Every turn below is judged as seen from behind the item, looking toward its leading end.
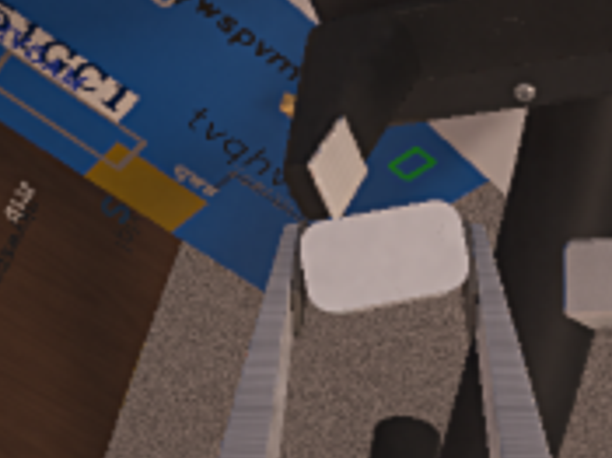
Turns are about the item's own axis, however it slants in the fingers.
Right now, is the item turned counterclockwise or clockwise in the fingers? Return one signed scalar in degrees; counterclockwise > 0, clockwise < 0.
+10.4
